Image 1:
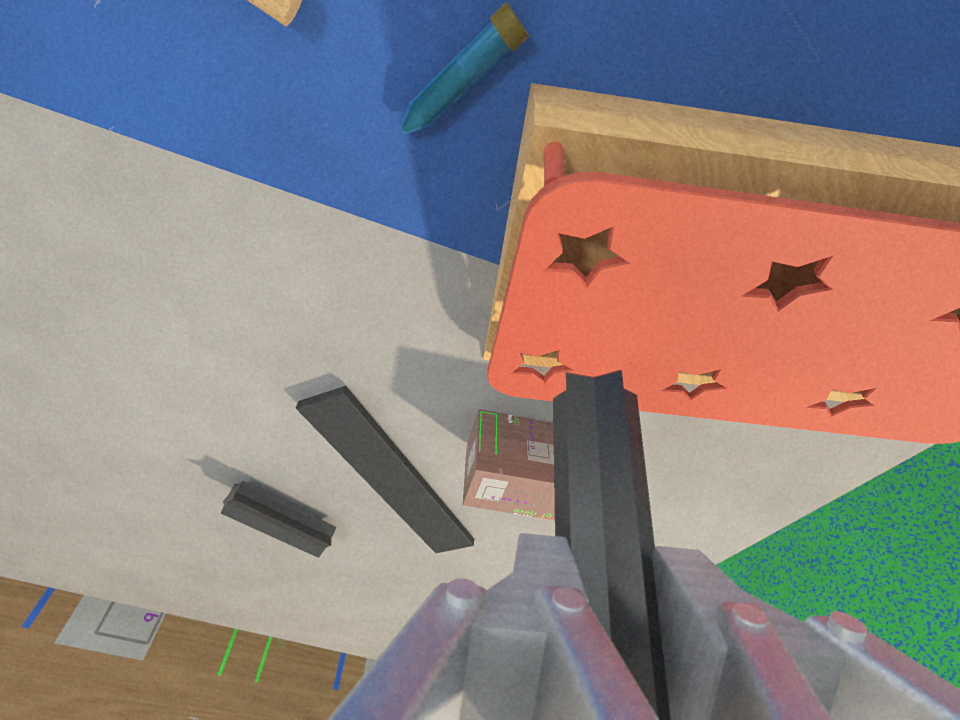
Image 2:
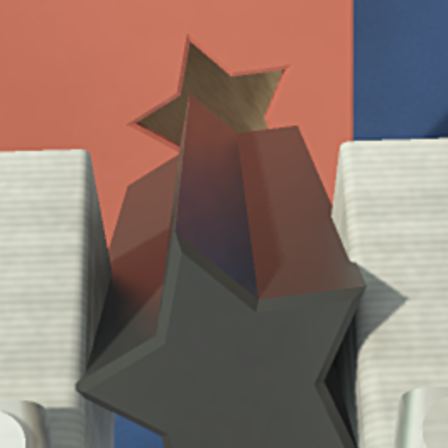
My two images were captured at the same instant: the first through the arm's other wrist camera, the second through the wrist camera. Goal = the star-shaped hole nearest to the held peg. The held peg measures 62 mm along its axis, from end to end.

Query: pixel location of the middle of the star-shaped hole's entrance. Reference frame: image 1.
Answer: [585, 257]
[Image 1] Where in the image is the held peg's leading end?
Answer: [593, 387]
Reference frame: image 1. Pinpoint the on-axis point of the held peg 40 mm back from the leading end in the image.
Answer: [606, 575]
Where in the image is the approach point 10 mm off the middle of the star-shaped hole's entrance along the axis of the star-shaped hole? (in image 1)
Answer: [587, 285]
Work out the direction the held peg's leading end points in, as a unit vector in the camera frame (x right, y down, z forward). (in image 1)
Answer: [0.06, -0.84, 0.54]
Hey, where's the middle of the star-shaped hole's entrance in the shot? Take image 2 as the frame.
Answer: [218, 121]
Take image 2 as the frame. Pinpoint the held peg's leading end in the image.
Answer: [221, 181]
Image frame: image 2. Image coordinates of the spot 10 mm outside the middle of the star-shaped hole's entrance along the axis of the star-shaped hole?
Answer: [219, 133]
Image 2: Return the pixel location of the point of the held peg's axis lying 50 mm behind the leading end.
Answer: [229, 326]
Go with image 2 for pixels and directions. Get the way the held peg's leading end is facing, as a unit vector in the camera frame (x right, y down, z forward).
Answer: [-0.02, -0.28, 0.96]
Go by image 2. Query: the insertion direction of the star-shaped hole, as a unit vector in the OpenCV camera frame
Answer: [-0.02, -0.28, 0.96]
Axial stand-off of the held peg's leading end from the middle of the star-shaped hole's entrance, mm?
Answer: 40.8 mm
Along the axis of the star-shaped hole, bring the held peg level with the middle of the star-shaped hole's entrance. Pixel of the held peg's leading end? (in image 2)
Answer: [218, 122]
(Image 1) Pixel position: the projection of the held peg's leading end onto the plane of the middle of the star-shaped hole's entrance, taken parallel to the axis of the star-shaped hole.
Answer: [585, 257]
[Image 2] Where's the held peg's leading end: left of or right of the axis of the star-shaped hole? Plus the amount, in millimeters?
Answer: Left, 0.1 mm
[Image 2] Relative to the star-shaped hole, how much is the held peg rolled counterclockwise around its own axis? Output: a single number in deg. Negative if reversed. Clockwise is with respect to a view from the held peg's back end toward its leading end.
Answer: 0
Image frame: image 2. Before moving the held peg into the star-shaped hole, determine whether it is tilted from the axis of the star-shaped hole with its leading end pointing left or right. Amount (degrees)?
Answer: 0°
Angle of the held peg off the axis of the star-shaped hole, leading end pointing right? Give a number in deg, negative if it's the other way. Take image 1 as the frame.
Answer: 0
